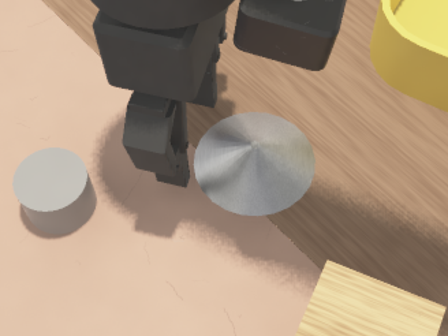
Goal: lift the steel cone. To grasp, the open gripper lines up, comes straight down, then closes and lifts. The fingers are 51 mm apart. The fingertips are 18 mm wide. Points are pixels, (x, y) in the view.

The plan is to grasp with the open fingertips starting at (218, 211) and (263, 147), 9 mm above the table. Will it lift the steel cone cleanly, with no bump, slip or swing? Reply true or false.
false
